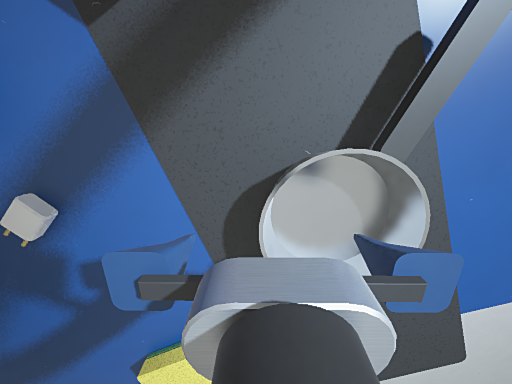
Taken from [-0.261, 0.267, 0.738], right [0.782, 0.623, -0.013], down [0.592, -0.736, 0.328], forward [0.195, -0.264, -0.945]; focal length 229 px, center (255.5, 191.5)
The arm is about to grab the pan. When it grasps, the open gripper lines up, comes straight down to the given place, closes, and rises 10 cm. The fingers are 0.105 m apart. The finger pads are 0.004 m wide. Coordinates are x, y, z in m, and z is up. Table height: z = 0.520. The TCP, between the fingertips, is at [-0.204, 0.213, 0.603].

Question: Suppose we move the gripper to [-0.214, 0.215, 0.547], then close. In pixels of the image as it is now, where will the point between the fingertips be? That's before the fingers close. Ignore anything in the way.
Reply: [262, 195]

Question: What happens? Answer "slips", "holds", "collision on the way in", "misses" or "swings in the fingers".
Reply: swings in the fingers
